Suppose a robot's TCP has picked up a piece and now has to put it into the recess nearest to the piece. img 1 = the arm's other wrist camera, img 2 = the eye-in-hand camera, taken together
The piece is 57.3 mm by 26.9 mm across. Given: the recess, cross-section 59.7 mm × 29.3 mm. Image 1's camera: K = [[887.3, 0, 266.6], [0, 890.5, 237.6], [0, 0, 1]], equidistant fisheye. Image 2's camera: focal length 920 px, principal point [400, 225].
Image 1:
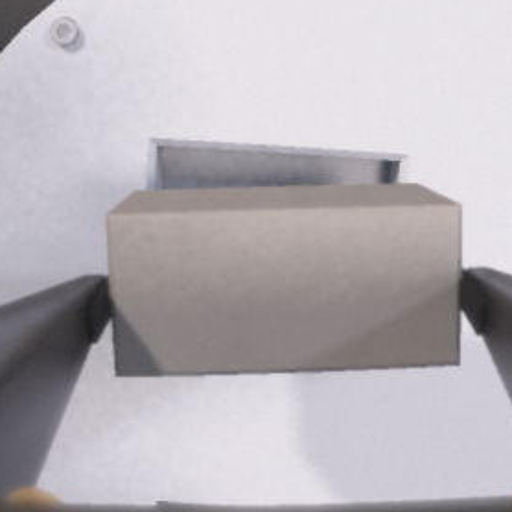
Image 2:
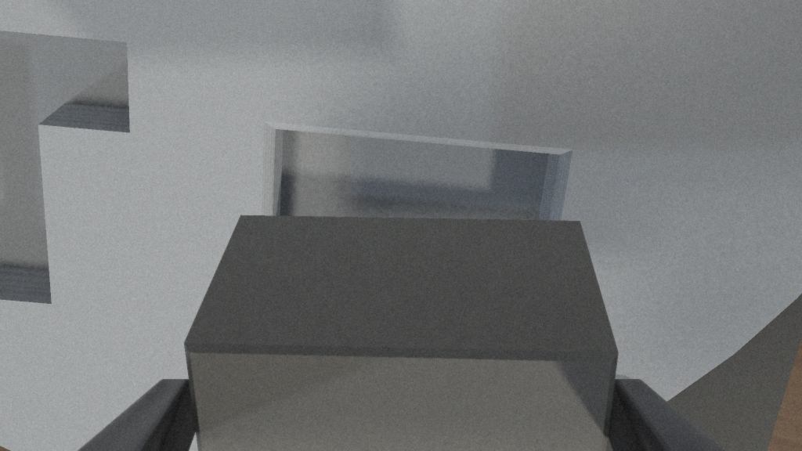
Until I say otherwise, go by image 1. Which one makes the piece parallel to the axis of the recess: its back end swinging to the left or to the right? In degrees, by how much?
left, 1°
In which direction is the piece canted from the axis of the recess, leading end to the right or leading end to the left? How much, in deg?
left, 1°
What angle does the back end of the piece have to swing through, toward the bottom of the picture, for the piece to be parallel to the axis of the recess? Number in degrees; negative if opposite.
+3
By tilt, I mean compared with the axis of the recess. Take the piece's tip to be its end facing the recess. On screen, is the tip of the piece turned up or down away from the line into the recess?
down
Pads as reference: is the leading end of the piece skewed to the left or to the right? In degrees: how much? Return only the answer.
left, 2°
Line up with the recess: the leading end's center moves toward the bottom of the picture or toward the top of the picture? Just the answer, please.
up
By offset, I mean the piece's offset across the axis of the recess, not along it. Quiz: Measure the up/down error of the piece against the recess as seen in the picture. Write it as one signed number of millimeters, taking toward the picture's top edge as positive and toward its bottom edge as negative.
-1 mm
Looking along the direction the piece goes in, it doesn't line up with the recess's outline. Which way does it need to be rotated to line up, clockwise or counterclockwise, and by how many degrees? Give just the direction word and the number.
clockwise 5
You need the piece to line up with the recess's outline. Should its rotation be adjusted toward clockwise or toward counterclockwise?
It should be adjusted toward clockwise.
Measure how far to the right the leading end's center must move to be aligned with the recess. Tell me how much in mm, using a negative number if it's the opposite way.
0
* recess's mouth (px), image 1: [275, 213]
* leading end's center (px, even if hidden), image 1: [278, 251]
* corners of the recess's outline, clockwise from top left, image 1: [155, 146], [401, 162], [390, 279], [151, 264]
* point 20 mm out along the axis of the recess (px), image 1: [276, 229]
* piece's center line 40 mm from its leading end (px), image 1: [287, 293]
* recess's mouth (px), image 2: [411, 210]
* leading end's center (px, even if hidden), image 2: [409, 283]
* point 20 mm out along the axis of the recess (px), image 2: [410, 250]
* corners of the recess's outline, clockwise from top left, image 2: [273, 131], [561, 157], [540, 283], [269, 259]
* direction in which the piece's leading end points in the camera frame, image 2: [0.04, -0.45, 0.89]
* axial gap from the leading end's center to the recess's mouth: 36 mm
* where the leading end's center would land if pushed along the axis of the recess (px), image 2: [410, 204]
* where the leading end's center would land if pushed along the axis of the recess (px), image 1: [276, 218]
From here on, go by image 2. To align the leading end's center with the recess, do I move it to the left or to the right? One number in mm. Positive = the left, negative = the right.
0
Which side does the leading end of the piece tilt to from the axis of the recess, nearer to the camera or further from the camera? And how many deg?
nearer, 3°
